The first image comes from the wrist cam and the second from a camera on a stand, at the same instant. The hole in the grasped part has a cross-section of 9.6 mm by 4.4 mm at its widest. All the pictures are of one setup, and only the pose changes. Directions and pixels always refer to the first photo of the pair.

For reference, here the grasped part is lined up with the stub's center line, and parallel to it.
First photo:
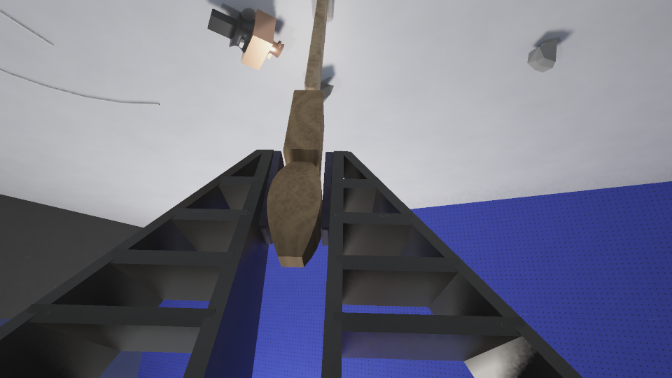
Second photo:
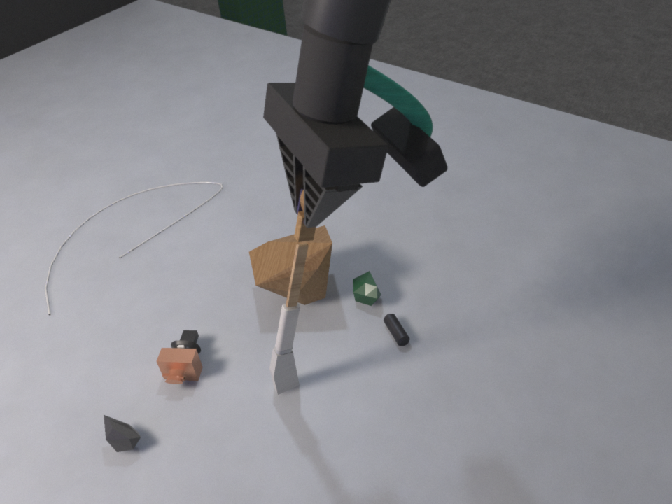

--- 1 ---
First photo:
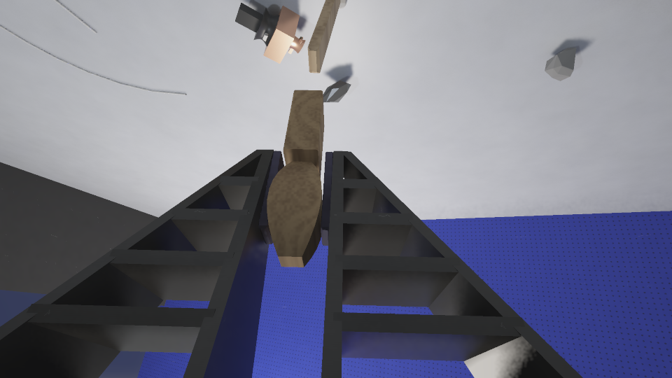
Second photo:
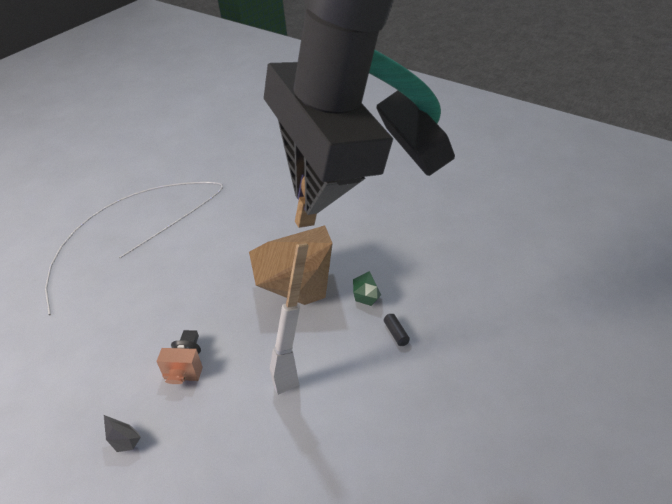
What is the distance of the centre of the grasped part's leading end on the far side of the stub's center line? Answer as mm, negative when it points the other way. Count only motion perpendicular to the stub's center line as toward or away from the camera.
2.1
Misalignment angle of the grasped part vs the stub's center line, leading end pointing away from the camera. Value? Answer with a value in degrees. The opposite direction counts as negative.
0
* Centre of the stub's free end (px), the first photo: (313, 61)
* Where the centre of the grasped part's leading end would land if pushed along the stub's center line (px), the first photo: (321, 70)
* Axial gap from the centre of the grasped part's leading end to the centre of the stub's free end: 20.9 mm

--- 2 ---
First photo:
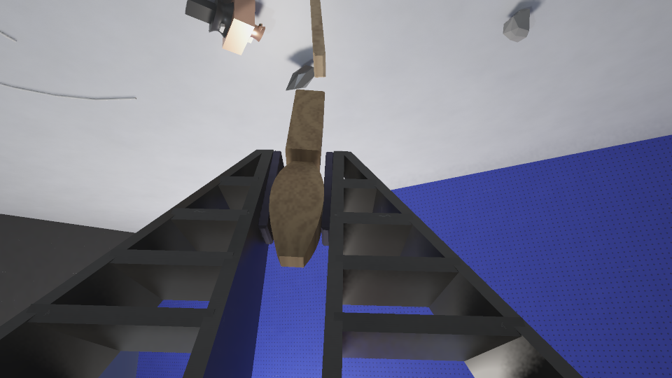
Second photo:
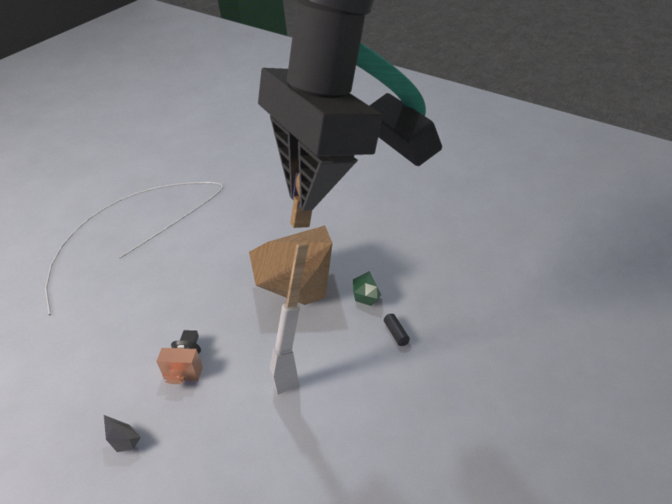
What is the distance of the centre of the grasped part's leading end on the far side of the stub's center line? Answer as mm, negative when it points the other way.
3.3
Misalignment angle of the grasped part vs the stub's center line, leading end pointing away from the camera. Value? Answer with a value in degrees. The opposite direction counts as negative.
2
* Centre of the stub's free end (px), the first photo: (319, 66)
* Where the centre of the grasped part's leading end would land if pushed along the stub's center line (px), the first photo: (309, 76)
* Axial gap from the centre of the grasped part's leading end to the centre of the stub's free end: 15.4 mm
